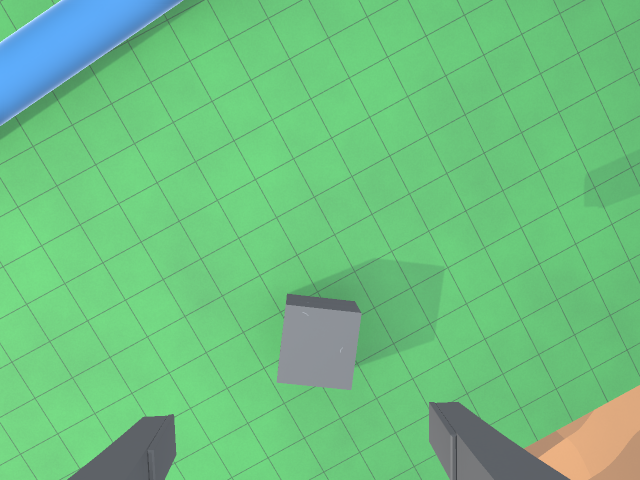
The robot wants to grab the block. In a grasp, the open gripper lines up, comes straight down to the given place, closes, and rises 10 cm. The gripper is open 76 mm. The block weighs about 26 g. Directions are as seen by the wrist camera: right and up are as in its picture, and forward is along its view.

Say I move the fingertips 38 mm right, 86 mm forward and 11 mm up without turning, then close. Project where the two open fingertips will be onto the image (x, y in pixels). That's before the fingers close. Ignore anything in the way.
(309, 337) and (466, 330)

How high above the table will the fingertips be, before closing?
8 mm

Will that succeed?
No.

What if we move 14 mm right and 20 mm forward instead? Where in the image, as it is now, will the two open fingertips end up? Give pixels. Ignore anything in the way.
(235, 410) and (457, 399)

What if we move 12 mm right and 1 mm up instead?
(214, 431) and (467, 418)

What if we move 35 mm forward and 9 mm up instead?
(204, 371) and (407, 362)
